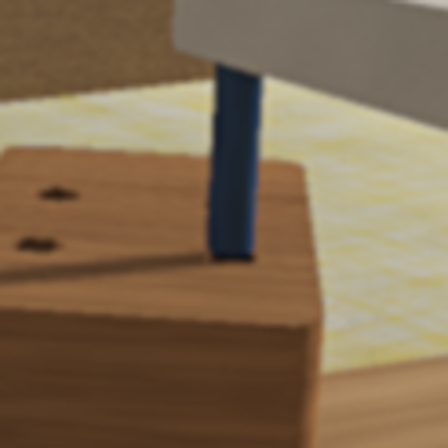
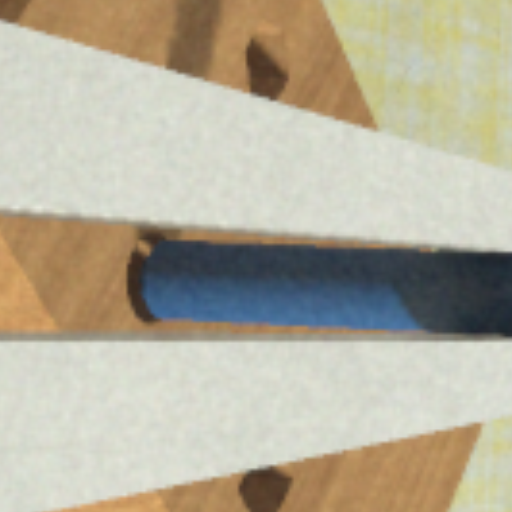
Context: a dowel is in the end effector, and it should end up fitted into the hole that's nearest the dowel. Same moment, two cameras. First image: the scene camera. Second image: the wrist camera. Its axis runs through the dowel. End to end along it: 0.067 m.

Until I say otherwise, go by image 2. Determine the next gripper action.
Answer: It's lined up and straight, so guide it straight in.
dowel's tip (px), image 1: (229, 255)
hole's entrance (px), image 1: (228, 256)
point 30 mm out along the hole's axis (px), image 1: (242, 24)
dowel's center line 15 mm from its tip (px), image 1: (235, 140)
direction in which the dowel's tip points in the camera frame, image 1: [-0.04, 0.98, 0.21]
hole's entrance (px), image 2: (151, 278)
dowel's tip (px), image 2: (153, 279)
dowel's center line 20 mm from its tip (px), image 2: (379, 288)
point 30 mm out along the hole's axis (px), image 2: (495, 292)
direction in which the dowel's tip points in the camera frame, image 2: [-0.94, -0.04, 0.35]
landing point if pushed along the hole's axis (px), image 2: (152, 279)
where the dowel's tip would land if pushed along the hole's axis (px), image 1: (229, 256)
